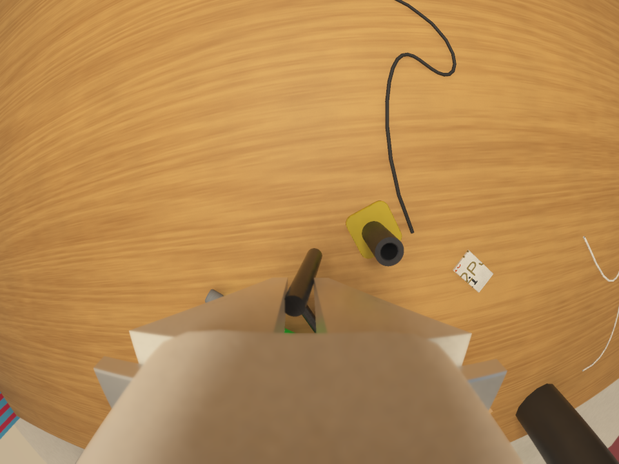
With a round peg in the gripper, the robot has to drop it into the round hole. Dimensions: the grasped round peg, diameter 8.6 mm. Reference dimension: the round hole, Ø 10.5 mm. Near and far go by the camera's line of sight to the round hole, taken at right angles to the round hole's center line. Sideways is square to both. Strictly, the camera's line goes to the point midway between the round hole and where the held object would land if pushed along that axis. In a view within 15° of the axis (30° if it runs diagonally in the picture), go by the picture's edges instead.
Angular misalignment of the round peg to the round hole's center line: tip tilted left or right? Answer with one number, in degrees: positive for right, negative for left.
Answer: 6

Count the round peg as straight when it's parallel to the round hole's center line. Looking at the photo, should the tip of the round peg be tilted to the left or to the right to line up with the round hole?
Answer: To the left.

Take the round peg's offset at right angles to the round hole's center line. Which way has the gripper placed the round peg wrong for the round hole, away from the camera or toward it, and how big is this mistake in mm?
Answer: Toward the camera, 19 mm.

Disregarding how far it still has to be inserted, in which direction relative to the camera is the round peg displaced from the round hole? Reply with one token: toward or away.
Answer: toward

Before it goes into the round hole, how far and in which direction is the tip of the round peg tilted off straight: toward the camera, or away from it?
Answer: 4° away from the camera

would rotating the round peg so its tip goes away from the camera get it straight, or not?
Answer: no

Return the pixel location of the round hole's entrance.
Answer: (389, 251)

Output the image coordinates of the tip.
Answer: (314, 255)

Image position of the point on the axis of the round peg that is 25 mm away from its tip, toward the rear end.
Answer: (307, 271)

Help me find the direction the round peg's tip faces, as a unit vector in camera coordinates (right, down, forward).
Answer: [0.15, -0.23, 0.96]

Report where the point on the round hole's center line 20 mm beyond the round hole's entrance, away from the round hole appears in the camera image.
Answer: (398, 263)

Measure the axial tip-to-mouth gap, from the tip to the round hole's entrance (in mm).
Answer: 9

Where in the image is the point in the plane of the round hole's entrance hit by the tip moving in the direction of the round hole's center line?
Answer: (314, 250)

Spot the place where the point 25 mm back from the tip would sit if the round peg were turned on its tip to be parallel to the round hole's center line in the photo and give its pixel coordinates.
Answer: (314, 272)

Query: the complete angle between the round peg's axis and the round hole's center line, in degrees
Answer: 7
